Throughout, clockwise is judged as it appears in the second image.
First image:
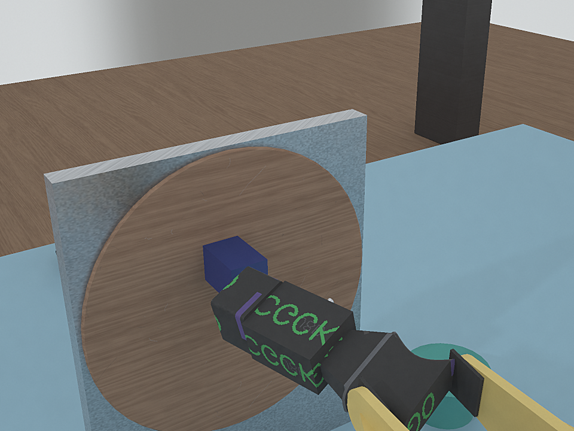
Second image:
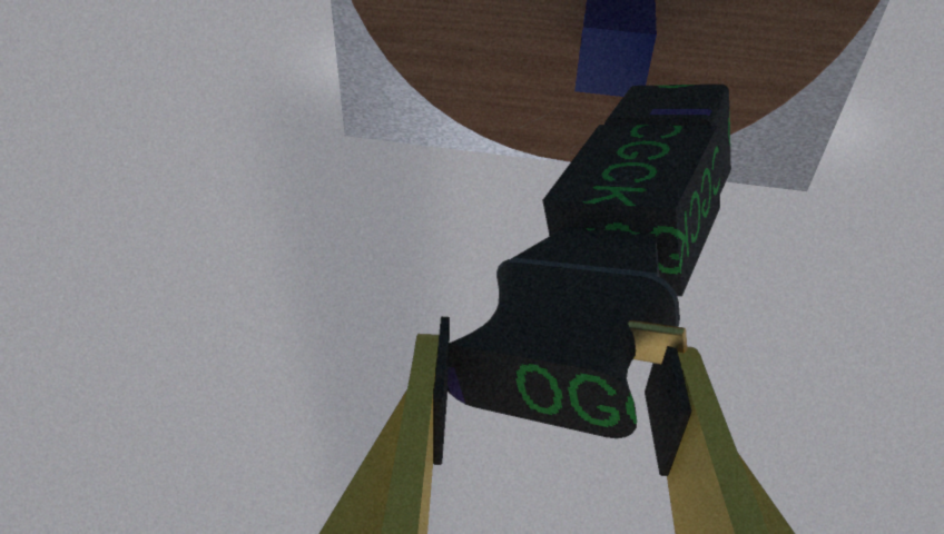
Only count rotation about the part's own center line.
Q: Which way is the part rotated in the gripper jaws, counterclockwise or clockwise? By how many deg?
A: 16° counterclockwise
